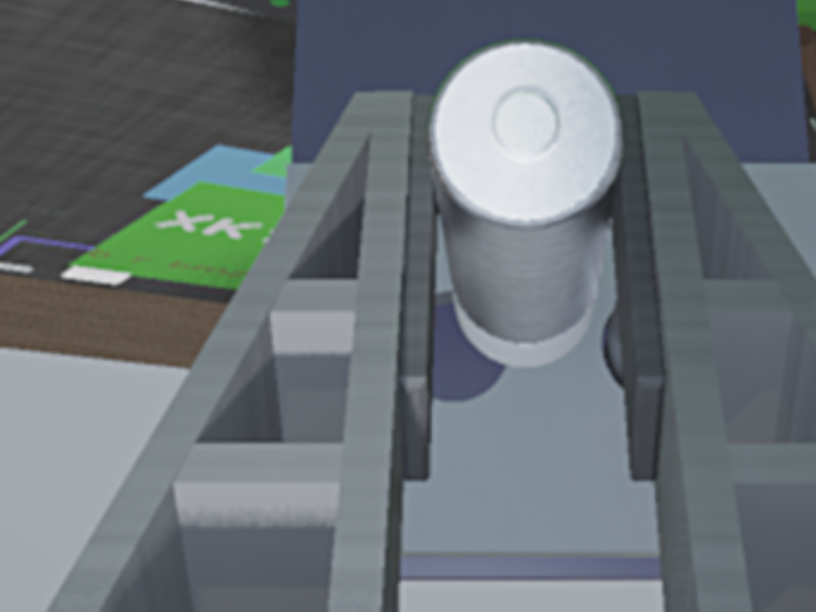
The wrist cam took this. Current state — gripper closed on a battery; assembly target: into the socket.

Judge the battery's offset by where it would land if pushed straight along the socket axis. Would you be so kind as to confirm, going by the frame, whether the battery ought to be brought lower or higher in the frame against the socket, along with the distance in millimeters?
Higher, 7.7 mm
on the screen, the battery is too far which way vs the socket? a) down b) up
a
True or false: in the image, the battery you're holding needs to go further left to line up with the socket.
True
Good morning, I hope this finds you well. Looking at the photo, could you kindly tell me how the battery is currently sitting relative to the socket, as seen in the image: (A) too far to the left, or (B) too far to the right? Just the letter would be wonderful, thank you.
B
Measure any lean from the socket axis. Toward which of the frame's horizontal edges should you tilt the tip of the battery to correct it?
Toward the bottom edge
